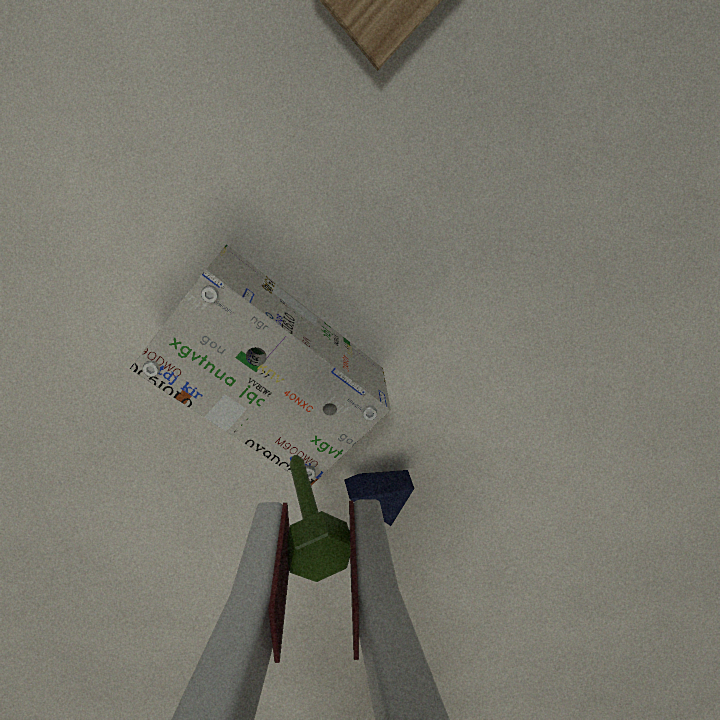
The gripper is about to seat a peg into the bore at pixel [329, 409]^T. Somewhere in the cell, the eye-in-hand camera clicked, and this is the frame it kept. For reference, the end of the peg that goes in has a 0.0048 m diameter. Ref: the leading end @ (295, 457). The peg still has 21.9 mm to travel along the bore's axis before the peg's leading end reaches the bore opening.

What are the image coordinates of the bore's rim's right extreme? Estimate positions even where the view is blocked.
(336, 410)
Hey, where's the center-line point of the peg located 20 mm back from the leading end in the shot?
(306, 501)
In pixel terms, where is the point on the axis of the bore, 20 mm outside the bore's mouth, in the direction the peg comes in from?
(329, 442)
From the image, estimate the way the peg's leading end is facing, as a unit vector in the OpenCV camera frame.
[-0.26, -0.48, 0.84]
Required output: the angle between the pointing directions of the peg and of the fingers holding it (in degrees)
14
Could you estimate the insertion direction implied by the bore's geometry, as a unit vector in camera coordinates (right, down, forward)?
[-0.03, -0.45, 0.89]
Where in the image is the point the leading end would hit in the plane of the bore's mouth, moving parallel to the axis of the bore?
(299, 420)
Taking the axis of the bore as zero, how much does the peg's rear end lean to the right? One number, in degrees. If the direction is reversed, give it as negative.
14
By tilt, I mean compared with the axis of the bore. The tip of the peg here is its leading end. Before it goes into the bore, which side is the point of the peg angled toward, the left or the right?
It's angled toward the left.
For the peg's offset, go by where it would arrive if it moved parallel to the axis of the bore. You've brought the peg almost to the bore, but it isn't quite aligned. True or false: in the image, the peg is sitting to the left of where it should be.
True
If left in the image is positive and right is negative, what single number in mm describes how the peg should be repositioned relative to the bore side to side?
-11 mm
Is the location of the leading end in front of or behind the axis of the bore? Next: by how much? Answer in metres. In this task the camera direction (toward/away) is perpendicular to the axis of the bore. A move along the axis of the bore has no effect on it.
0.005 m behind
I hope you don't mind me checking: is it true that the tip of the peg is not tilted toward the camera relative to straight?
No
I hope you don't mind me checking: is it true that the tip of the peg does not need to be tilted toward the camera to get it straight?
Yes
